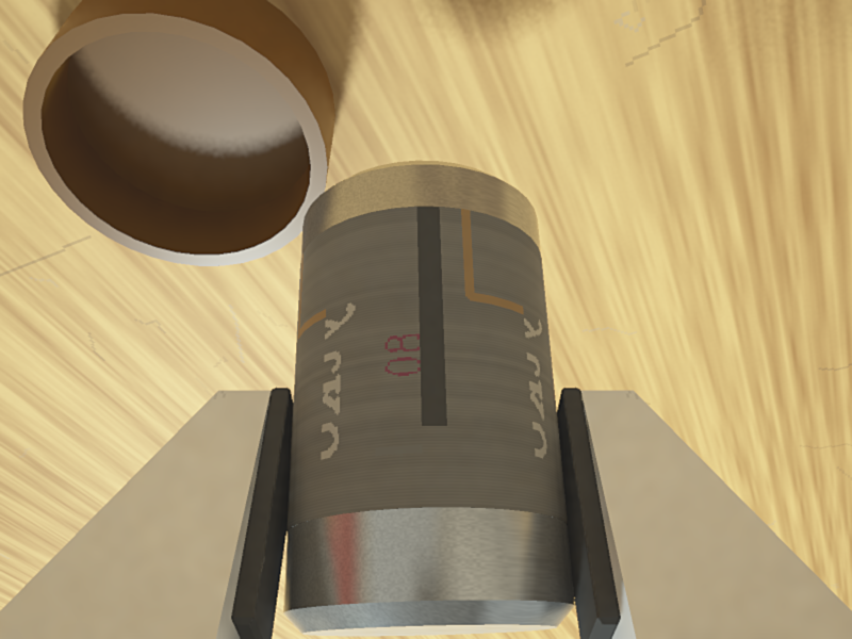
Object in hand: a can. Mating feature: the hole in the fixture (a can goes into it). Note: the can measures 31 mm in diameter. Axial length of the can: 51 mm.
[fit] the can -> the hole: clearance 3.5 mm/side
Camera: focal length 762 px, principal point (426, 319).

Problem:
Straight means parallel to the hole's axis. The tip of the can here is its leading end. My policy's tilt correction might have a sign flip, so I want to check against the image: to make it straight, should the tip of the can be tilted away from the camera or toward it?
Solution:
The tip should be tilted away from the camera.
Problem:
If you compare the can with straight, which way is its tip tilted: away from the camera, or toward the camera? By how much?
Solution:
Toward the camera, 19 degrees
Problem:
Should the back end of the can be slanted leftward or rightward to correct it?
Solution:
It should be slanted leftward.
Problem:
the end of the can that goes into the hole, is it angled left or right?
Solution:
left
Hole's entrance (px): (179, 157)
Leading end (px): (420, 220)
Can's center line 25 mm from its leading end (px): (424, 398)
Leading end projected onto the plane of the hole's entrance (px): (420, 161)
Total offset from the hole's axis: 3.51 cm
